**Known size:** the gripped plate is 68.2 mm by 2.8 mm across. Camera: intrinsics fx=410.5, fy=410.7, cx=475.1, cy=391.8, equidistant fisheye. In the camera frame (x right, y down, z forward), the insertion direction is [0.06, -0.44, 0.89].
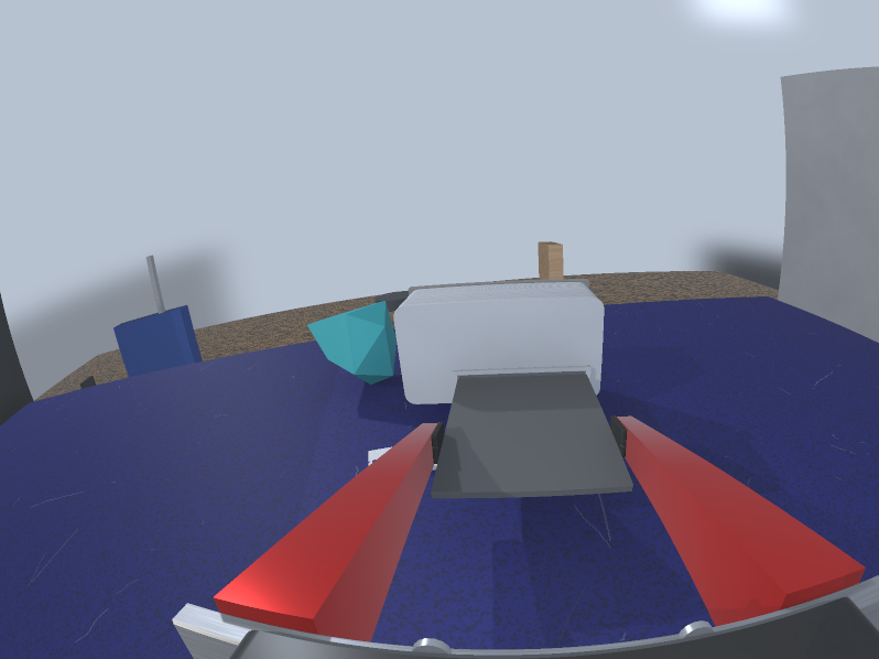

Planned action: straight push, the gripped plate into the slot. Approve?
Yes. It's lined up and straight, so slide it straight in.

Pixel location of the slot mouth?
(522, 376)

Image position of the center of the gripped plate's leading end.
(522, 378)

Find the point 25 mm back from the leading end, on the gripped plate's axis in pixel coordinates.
(524, 400)

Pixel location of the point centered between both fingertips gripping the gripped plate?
(528, 432)

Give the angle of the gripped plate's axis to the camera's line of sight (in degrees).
24°

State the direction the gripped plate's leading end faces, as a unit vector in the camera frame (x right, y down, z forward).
[0.06, -0.44, 0.90]

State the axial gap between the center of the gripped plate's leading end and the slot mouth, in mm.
2.7 mm

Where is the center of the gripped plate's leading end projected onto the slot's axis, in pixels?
(522, 378)

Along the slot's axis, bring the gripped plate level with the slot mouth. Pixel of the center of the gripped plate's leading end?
(522, 376)
